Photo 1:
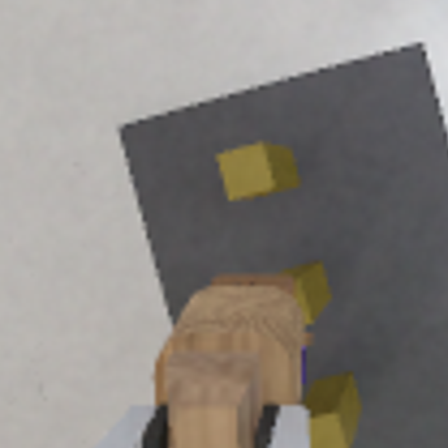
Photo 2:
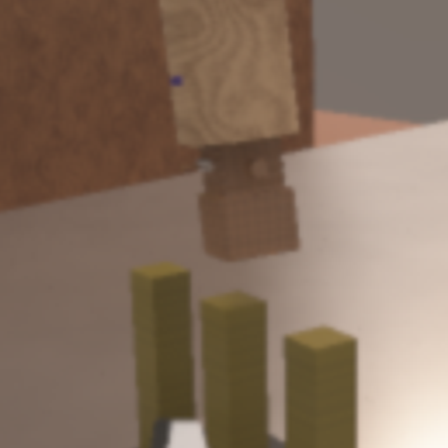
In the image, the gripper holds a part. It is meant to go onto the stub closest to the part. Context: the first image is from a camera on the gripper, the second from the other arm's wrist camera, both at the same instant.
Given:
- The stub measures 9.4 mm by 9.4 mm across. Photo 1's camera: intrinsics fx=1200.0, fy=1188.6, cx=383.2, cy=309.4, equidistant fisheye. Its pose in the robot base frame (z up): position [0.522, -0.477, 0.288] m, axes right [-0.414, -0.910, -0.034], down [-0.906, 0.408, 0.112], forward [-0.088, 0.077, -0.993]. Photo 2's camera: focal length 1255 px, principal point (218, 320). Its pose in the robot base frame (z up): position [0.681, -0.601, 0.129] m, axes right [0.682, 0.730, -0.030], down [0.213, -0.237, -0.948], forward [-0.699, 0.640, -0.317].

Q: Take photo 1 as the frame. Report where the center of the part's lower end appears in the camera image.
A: (254, 313)
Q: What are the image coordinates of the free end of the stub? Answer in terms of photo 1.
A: (282, 306)
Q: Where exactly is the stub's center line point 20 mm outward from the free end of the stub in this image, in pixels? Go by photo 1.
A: (269, 318)
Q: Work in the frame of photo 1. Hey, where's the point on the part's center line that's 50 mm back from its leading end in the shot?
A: (227, 396)
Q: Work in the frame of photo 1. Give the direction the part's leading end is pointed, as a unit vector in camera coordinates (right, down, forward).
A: [-0.02, -0.25, 0.97]
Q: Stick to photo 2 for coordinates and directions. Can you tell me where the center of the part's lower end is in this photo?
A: (251, 252)
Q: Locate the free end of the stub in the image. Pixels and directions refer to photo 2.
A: (232, 300)
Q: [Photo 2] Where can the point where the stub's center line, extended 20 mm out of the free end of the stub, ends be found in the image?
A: (230, 200)
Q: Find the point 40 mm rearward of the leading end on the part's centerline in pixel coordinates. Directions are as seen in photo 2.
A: (226, 44)
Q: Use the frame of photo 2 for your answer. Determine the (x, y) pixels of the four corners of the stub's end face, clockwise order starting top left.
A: (199, 299), (239, 290), (266, 301), (226, 310)
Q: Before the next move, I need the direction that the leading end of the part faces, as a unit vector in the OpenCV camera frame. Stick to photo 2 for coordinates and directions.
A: [0.12, 0.97, 0.21]
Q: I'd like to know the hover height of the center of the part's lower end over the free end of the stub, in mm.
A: 9.2 mm
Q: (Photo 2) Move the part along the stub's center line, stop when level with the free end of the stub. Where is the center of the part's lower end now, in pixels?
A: (252, 296)
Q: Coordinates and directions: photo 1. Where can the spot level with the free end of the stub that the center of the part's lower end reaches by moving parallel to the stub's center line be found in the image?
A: (261, 308)
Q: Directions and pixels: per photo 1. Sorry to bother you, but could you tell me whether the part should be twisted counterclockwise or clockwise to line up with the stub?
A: Counterclockwise
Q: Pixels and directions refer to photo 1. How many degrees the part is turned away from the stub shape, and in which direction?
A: 15° clockwise
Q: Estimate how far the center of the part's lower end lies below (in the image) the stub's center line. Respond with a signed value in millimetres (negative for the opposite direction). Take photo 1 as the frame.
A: 0.4
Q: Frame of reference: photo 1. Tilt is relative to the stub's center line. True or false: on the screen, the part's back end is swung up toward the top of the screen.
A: False
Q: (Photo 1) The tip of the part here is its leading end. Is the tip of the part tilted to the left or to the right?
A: The tip is tilted to the left.
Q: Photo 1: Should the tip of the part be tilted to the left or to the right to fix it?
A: The tip should be tilted to the right.
